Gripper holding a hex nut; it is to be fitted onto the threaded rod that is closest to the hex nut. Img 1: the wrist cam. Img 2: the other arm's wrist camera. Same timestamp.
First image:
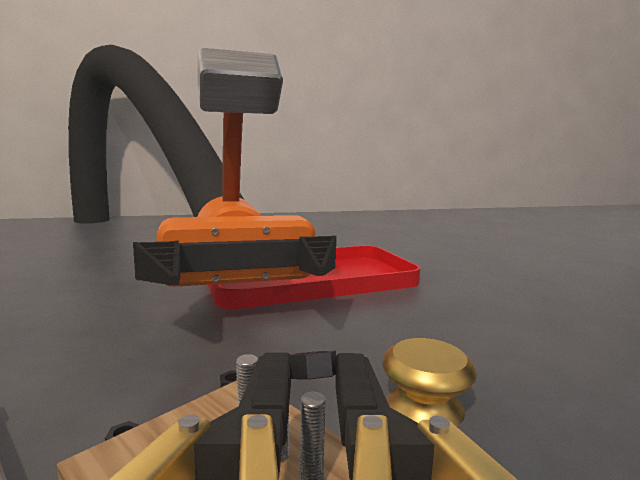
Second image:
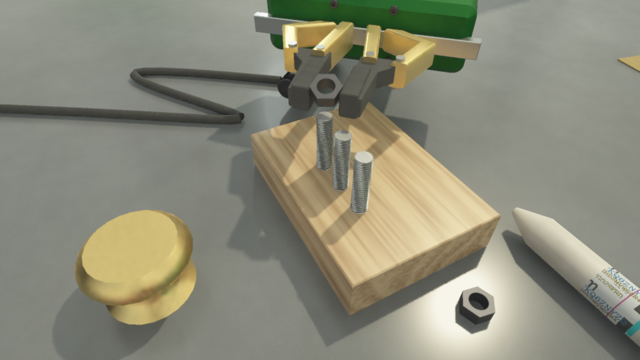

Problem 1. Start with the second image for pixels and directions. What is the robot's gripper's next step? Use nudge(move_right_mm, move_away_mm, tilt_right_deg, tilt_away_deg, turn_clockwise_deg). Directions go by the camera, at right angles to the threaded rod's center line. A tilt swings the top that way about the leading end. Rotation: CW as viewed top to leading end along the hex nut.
nudge(-0.7, -2.9, 2, 25, 0)
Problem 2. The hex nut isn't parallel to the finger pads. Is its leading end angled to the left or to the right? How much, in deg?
5° left
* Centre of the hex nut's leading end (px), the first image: (314, 376)
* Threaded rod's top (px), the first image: (313, 398)
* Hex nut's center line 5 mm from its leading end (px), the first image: (313, 359)
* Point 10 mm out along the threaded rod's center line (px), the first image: (313, 369)
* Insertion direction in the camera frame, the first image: [-0.02, 0.97, 0.22]
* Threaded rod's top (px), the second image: (324, 115)
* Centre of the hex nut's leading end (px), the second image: (326, 95)
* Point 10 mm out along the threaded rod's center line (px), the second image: (324, 97)
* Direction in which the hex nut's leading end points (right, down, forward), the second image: [0.04, 0.37, 0.93]
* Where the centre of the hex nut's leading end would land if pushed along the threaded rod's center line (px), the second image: (326, 112)
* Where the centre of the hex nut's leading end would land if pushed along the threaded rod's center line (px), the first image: (313, 404)
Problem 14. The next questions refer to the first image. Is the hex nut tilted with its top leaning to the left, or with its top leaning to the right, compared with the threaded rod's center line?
Left
